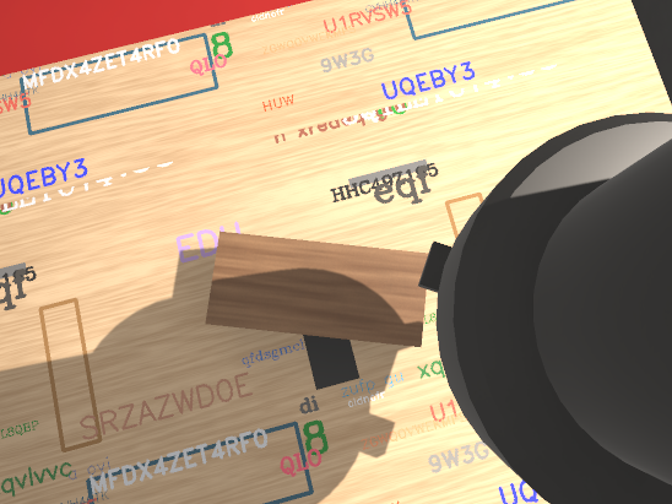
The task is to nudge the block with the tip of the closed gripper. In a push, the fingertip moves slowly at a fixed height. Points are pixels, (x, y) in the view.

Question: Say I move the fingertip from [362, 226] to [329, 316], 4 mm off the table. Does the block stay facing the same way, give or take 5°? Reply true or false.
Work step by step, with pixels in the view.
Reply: In the view, it goes mostly down.
The center of mass is at [322, 291].
The push's line passes right of the center of mass.
Pushing down, right of the center of mass, turns it clockwise.
Answer: false
